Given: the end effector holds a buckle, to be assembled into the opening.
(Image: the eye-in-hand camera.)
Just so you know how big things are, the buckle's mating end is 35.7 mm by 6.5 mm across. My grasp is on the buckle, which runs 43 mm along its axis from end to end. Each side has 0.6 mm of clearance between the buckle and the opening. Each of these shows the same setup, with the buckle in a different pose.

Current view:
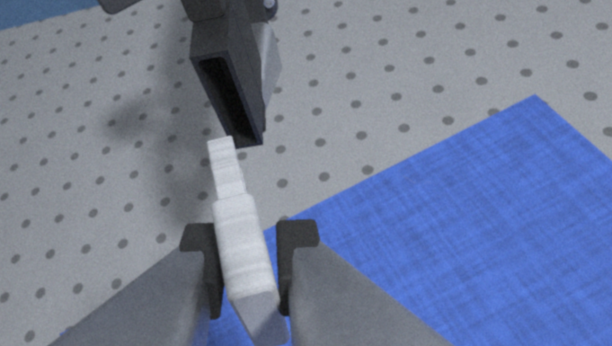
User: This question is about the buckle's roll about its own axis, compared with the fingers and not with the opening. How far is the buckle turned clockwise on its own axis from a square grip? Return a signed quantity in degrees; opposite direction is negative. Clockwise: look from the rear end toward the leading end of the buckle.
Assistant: -6

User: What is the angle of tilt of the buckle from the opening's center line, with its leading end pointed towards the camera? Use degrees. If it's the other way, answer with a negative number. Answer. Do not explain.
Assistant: -5

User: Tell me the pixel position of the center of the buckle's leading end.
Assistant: [231, 177]

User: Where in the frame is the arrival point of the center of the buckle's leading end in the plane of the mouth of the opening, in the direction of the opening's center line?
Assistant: [233, 113]

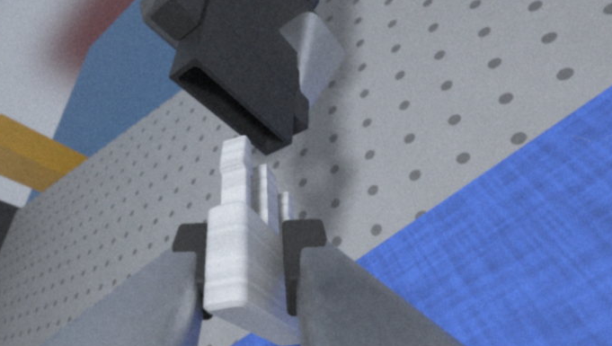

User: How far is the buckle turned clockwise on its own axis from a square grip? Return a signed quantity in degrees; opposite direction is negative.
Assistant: -23

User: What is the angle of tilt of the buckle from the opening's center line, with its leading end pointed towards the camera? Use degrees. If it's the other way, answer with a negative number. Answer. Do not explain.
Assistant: 0

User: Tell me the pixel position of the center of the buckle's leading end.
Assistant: [260, 172]

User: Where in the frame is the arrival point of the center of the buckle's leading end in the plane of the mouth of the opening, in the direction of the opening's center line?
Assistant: [265, 128]

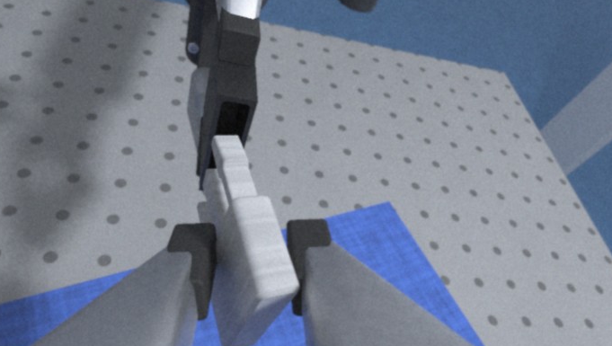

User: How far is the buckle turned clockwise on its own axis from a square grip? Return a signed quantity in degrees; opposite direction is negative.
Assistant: +17

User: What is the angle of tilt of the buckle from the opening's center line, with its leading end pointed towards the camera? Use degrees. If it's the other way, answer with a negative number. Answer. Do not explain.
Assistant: +5

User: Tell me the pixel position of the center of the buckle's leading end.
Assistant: [215, 175]

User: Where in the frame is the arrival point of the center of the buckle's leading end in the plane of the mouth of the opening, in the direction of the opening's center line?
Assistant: [216, 146]

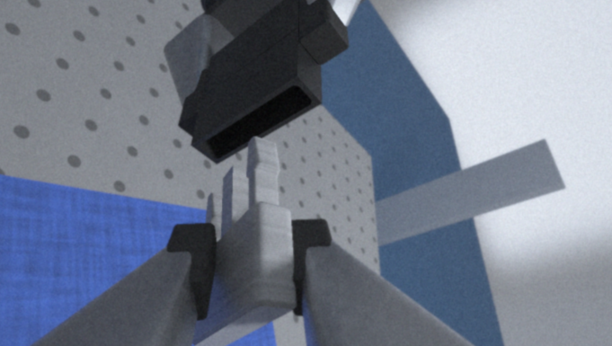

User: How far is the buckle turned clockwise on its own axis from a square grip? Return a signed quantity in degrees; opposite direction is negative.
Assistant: +29

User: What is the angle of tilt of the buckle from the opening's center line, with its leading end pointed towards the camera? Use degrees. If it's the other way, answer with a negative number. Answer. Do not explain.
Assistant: +5

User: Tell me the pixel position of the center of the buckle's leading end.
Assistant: [238, 173]

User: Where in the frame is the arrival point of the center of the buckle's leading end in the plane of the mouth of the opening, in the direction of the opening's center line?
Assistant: [242, 144]

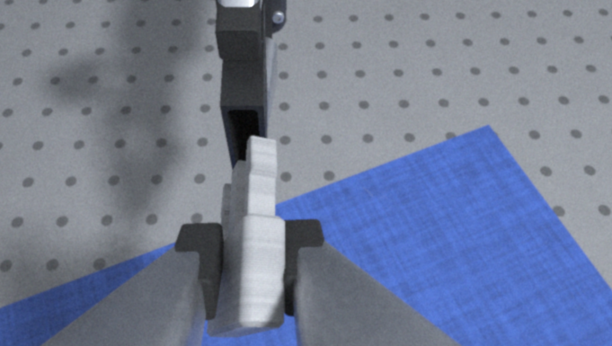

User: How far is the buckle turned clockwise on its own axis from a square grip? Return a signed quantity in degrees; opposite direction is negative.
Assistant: +19

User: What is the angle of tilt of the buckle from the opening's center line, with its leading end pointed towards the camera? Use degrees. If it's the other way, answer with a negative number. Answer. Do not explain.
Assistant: +5

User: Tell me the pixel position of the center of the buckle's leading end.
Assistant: [246, 166]

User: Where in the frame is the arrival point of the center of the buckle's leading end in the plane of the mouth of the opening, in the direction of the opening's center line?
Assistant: [247, 143]

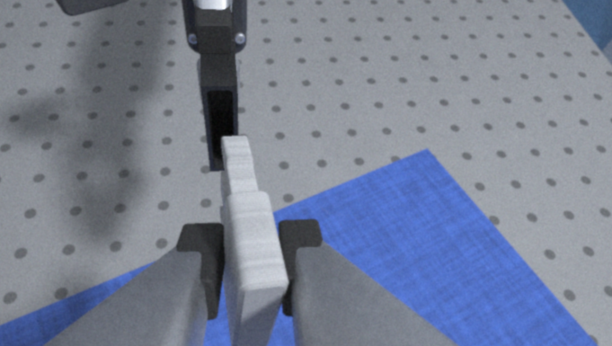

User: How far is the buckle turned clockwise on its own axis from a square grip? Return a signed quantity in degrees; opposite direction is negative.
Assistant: +8

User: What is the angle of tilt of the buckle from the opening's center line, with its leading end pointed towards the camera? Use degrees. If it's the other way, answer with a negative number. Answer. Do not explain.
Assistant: -3

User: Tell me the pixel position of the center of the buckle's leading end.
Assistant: [231, 178]

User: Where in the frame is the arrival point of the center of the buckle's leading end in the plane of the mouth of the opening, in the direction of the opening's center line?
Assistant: [228, 114]

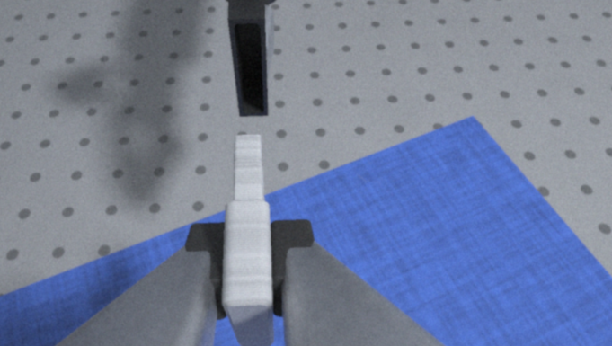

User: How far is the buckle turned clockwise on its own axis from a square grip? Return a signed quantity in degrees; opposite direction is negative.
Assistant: 0

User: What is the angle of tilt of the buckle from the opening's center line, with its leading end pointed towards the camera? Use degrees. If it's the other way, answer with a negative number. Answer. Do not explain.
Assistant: 0

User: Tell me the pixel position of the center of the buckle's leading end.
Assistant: [251, 172]

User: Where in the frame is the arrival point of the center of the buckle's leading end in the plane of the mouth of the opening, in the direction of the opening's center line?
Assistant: [250, 73]

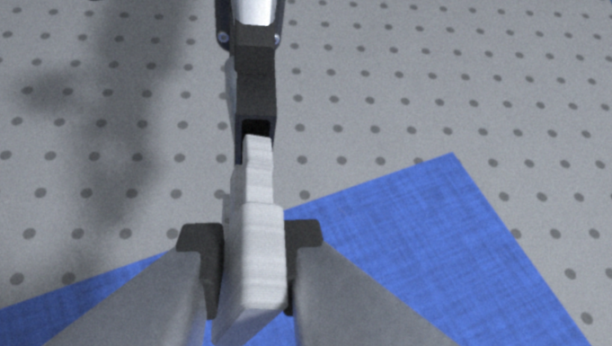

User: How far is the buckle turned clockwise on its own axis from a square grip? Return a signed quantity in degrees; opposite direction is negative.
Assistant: +17

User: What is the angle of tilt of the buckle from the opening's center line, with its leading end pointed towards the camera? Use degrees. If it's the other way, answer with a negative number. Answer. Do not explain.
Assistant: 0

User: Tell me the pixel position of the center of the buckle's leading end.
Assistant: [244, 172]

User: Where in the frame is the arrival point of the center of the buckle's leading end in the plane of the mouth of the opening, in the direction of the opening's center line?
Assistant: [244, 147]
